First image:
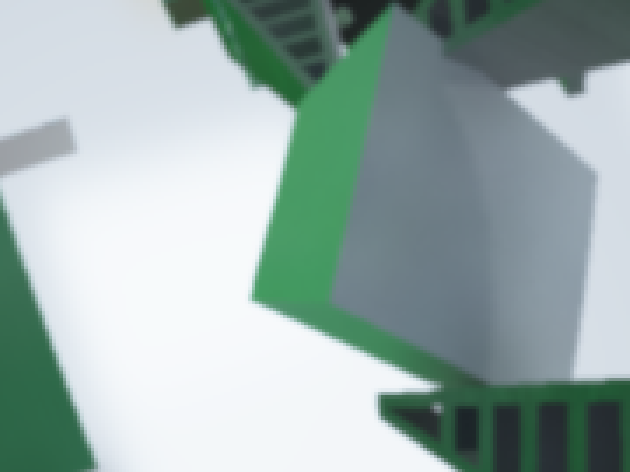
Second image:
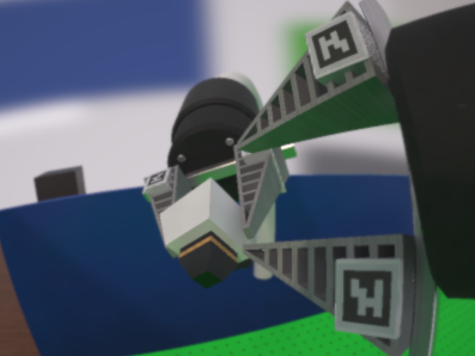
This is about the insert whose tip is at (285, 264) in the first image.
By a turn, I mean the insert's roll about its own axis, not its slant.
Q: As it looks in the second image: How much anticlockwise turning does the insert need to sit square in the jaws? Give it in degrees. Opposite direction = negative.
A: -18
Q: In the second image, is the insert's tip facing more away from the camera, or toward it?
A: Toward
